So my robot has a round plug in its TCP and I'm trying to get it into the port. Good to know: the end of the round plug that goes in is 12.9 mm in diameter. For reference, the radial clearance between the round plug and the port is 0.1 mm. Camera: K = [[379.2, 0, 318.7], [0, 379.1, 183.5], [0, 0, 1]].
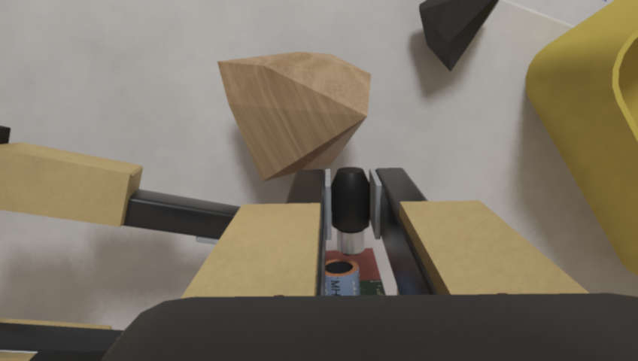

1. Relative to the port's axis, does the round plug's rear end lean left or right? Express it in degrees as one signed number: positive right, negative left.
+3

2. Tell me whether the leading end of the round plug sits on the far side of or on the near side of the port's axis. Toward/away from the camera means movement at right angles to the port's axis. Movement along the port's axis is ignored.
far side

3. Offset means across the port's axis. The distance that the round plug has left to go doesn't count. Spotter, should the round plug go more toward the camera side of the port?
Yes

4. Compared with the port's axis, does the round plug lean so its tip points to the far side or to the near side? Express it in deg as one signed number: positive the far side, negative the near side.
+3

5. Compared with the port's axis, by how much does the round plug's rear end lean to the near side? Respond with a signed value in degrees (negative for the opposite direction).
+3

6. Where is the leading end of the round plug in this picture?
[350, 251]

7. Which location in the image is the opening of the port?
[338, 267]

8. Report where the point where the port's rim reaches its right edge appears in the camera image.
[353, 266]

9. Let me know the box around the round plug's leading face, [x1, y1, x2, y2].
[341, 247, 360, 256]

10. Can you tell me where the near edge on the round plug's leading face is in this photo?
[351, 256]

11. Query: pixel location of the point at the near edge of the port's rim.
[338, 273]

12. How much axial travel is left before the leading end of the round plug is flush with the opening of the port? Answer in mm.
5.2 mm

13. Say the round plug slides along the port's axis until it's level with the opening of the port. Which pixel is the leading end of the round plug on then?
[351, 261]
